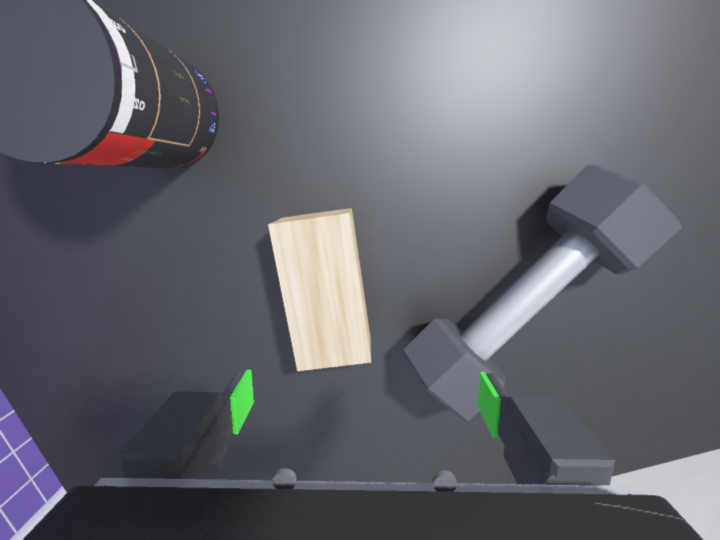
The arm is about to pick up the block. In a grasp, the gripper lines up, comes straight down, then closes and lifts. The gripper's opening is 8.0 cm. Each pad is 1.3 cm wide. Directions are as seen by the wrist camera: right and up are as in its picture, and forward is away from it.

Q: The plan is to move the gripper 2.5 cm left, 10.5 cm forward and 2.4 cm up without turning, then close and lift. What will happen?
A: The fingers miss it, and close on air.
